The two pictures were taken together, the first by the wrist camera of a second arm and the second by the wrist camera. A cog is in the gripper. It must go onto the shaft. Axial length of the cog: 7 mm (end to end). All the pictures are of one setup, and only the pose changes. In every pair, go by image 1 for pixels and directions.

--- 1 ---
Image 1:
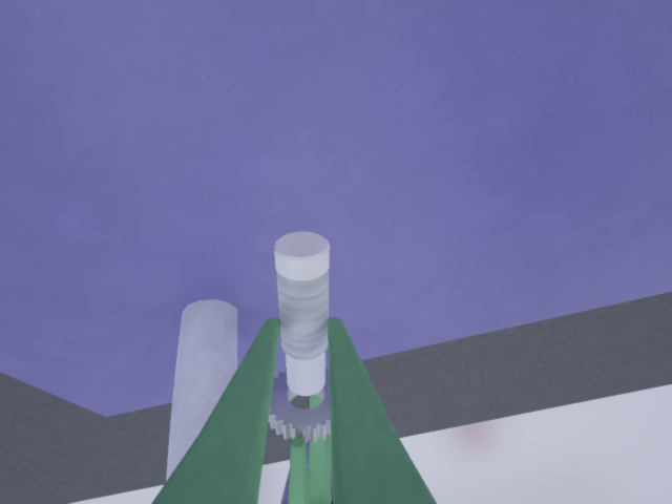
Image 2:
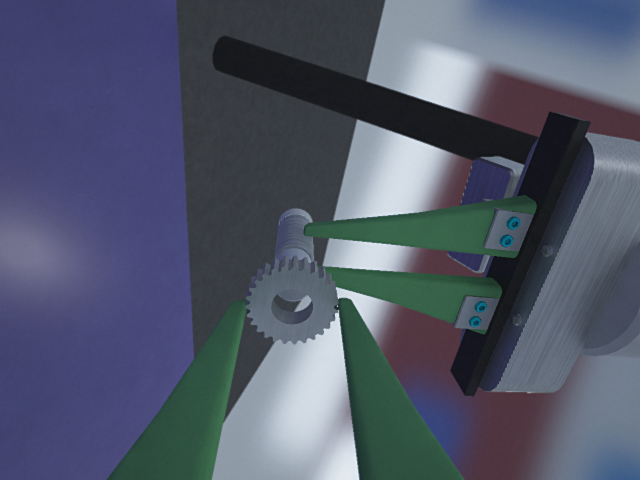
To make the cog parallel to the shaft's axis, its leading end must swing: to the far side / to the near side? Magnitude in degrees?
0°

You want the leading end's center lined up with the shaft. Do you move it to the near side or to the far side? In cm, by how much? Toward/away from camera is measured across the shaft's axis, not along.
0.0 cm

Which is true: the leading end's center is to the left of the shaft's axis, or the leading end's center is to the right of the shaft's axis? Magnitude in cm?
0.0 cm

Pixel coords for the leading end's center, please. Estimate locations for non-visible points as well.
(306, 393)

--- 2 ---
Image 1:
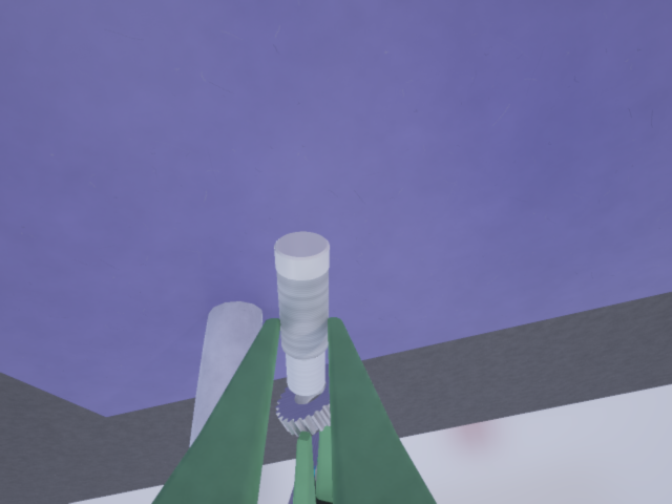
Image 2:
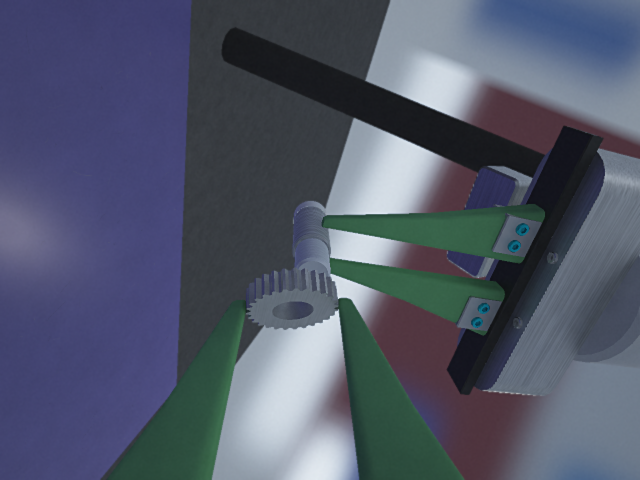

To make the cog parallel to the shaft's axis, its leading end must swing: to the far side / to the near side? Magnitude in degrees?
13° to the near side

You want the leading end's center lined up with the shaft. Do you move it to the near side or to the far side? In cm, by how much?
0.7 cm to the near side

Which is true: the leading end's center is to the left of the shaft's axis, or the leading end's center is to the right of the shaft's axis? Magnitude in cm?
0.1 cm right

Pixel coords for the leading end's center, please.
(310, 390)

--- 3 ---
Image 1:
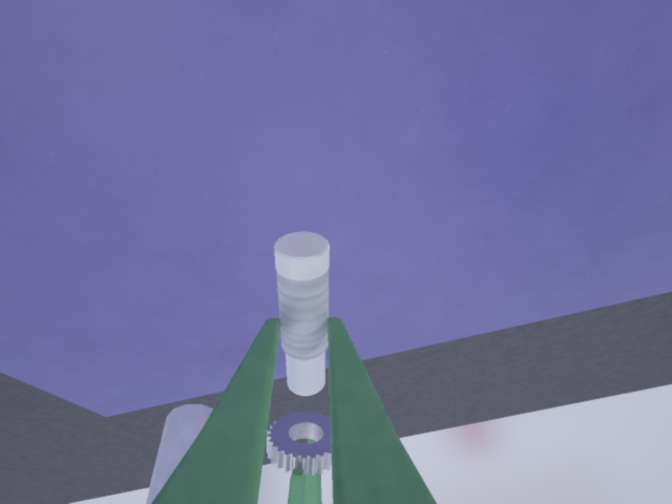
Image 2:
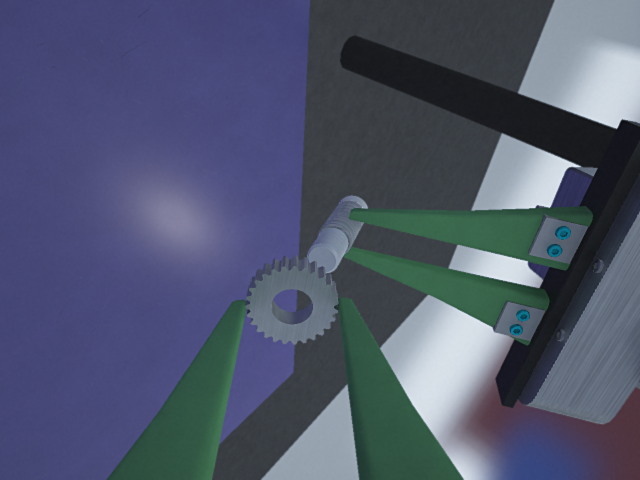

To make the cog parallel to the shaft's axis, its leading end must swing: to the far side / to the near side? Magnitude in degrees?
18° to the near side

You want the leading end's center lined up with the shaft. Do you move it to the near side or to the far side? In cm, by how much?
0.2 cm to the near side

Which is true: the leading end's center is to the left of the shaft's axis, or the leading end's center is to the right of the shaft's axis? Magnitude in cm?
0.1 cm left

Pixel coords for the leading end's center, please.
(305, 432)

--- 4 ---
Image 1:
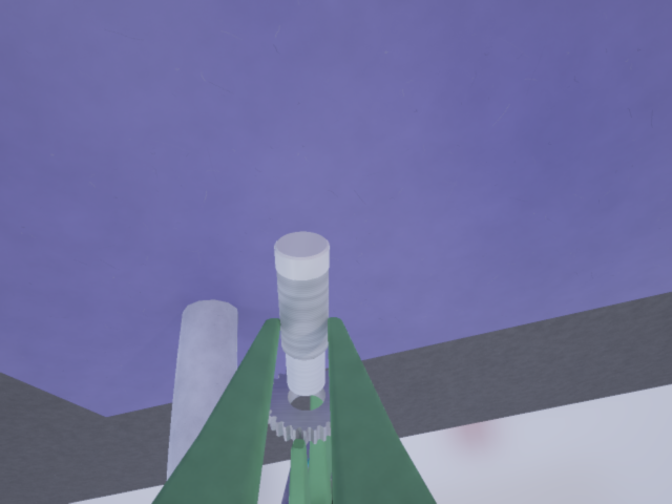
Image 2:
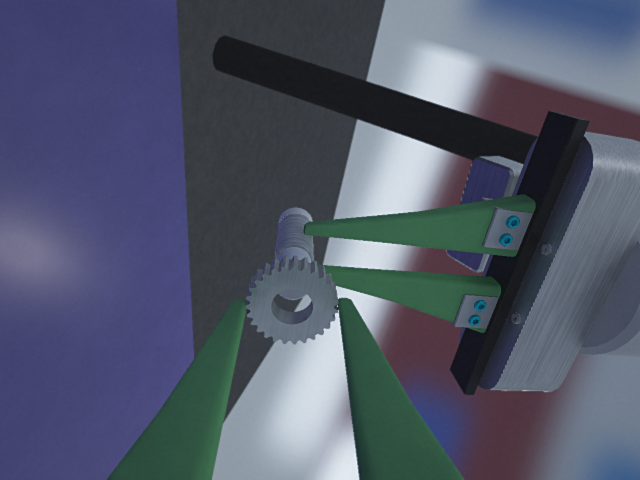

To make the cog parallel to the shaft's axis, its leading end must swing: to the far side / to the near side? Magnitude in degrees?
0°

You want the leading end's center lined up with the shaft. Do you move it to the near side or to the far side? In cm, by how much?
0.0 cm

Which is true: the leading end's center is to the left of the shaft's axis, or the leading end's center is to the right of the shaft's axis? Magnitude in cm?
0.0 cm

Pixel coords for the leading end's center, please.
(306, 395)

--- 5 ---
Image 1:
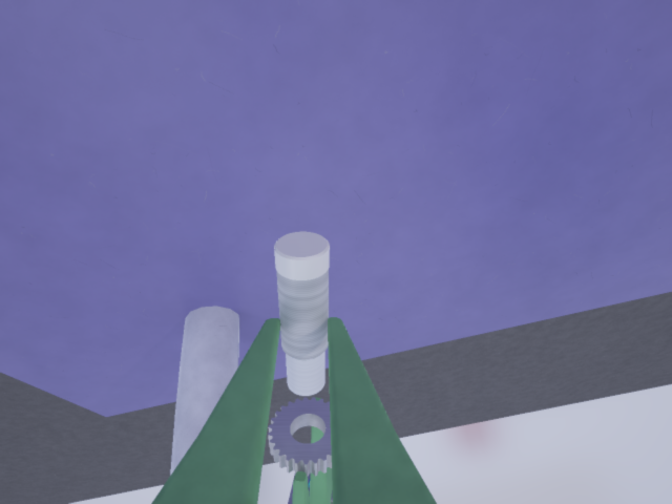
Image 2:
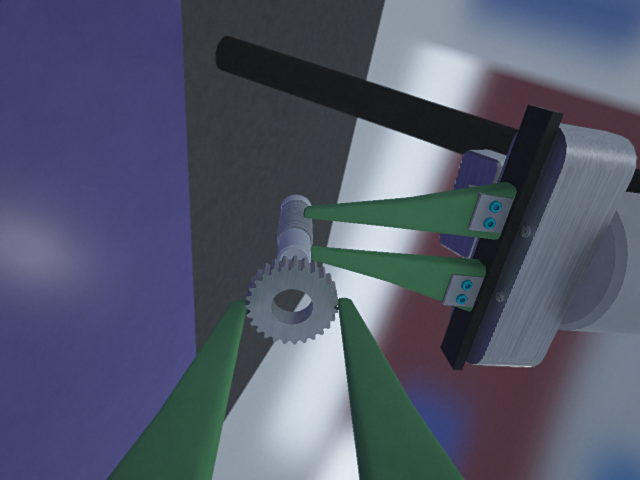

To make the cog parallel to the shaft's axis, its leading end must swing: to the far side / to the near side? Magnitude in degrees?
0°

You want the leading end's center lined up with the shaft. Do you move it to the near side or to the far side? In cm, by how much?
0.0 cm

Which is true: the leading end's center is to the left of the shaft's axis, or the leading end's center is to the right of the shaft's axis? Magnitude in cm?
0.0 cm

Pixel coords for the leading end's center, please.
(307, 428)
